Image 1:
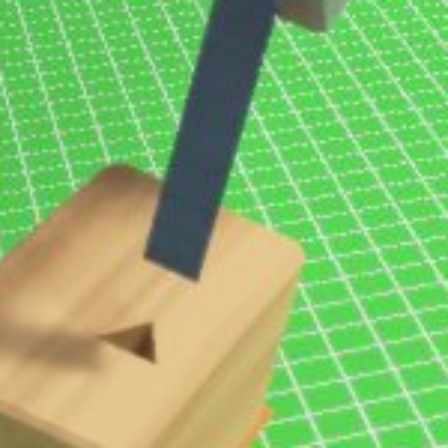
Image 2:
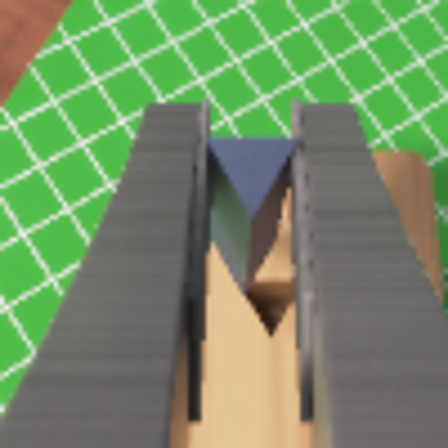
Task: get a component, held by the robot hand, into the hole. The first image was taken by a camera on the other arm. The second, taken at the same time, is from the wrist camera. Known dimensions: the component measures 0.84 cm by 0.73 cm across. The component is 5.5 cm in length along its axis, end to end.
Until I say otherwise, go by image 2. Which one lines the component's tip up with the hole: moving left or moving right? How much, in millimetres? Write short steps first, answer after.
Tip at (243, 259), hole at (270, 298)
Gap along the axis ≈ 16.0 mm
Pushed straight in, it lands at (243, 298)
Its miss has a component of 26.7 px left
Scale that way ≈ 7.2 px/mm
Offset = 26.7 / 7.2 = 3.7 mm
Answer: Right, 3.7 mm

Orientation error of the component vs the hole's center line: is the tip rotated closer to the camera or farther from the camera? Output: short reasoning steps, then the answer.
If it were straight, the component would be seen about 19° from end-on
It's seen about 9° from end-on
Its tail end leans 19 - 9 = 10° closer to the camera, so its tip points farther from the camera
Answer: Farther

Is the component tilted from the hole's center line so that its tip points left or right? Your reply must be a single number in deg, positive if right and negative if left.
-1

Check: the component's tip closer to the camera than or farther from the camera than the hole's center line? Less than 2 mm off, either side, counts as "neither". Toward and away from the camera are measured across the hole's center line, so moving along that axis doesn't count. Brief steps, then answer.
Image 2: tip at (243, 259), hole at (270, 298)
Image 1: tip at (177, 265), hole at (134, 340)
Let g be the gap along the axis, d the offset away from image 2's camera, and s the offset to the right in image 2
s ≈ -3.7 mm
In image 2 it looks 4.6 mm out along the axis: 0.31 g + 0.95 d + 0.03 s = 4.6
In image 1 it looks 11.4 mm out along the axis: 0.76 g - 0.59 d + 0.25 s = 11.4
Solving: g = 16.0 mm, d = -0.3 mm
Answer: neither
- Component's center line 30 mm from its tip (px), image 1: (234, 67)
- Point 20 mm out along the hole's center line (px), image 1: (157, 231)
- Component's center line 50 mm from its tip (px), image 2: (251, 177)
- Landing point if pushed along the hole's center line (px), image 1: (158, 351)

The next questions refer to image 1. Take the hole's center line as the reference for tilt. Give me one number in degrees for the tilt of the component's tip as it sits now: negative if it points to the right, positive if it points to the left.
+3°

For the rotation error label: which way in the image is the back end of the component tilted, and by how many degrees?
Right, 3°
